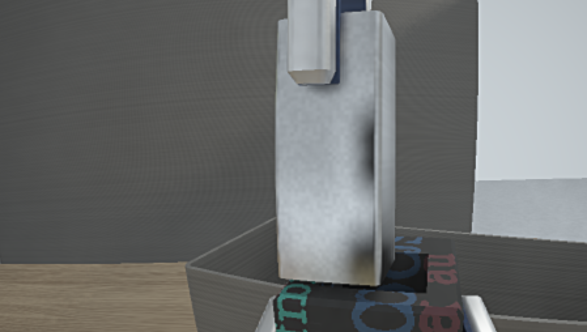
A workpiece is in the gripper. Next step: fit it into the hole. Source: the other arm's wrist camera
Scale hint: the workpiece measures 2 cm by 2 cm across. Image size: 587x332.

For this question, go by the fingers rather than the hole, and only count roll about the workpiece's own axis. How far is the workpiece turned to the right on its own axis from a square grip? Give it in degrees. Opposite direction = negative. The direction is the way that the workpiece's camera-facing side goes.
0.1
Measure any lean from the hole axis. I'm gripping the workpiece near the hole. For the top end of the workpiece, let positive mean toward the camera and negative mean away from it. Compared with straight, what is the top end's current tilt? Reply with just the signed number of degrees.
-7.3
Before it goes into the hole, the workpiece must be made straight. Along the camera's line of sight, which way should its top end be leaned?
Toward the camera
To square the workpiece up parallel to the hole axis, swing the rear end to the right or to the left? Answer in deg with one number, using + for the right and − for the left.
0.0
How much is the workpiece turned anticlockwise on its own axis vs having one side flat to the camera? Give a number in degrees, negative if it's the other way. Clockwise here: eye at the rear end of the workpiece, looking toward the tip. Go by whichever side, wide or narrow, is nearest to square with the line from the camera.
-15.5
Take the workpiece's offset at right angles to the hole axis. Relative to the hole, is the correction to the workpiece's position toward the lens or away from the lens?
Away from the lens
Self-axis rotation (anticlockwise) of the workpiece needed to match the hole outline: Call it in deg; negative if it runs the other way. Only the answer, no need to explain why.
2.2
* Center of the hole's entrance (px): (378, 268)
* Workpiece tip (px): (340, 267)
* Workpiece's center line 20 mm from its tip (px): (339, 169)
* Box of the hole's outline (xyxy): [318, 248, 428, 293]
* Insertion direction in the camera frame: [-0.01, 0.97, 0.24]
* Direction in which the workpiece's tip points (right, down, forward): [0.00, 0.99, 0.12]
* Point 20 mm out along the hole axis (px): (379, 176)
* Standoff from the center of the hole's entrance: 1.6 mm
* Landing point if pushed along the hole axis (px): (340, 274)
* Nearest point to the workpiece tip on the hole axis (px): (379, 261)
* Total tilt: 7.3 degrees
